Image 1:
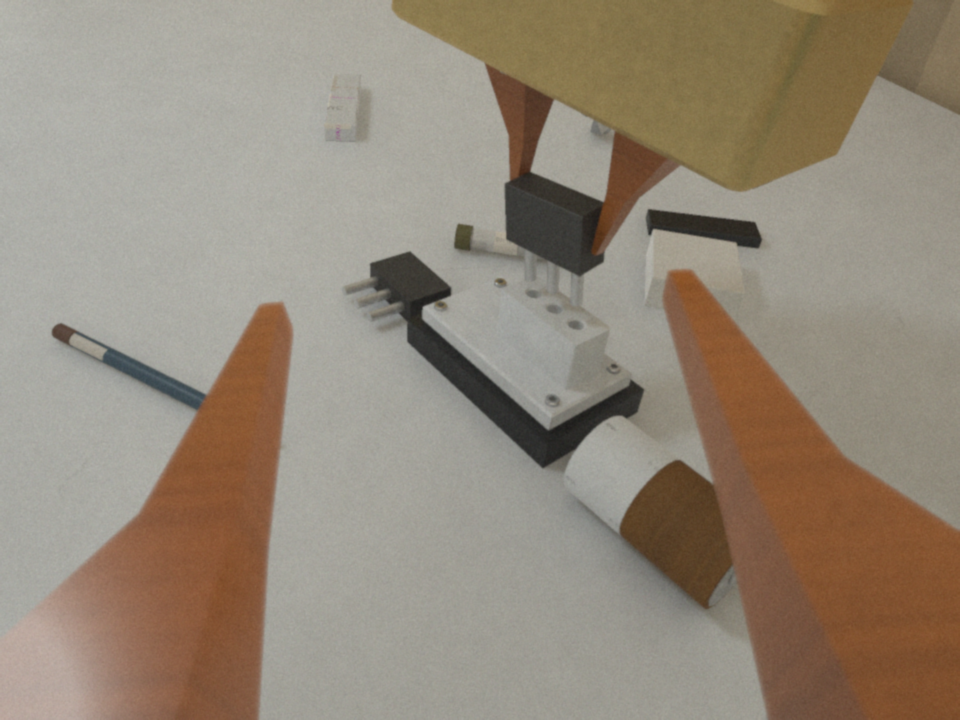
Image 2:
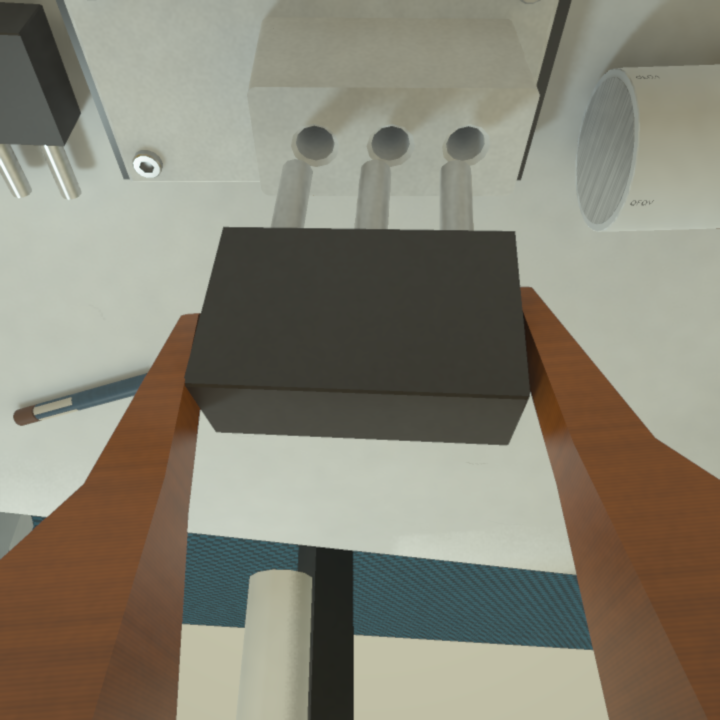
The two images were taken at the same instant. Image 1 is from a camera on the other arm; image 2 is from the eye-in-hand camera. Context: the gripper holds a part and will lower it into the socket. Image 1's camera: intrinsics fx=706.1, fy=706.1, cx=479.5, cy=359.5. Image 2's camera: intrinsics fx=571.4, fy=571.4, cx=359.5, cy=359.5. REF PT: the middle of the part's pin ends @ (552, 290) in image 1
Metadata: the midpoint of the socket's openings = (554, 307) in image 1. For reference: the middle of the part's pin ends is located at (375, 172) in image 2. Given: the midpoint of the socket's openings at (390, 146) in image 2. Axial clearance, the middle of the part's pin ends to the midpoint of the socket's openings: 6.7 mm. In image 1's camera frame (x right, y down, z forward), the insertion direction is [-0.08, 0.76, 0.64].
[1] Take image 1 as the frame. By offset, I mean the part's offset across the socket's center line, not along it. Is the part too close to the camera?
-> No.
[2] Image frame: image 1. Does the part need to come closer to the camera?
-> Yes.
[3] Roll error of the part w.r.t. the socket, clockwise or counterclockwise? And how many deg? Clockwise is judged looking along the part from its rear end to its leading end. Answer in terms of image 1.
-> 4° counterclockwise
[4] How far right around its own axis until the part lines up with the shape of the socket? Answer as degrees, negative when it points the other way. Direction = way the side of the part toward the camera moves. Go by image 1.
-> -4
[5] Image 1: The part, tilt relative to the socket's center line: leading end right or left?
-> right
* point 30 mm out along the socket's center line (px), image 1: (567, 240)
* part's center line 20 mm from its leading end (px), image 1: (553, 245)
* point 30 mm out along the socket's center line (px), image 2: (401, 283)
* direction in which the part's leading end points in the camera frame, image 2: [0.07, -0.86, 0.51]
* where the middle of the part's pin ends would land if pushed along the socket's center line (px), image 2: (374, 146)
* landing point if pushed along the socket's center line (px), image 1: (550, 304)
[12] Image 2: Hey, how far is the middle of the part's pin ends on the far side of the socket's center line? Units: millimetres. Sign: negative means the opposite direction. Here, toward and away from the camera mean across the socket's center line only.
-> -0.3
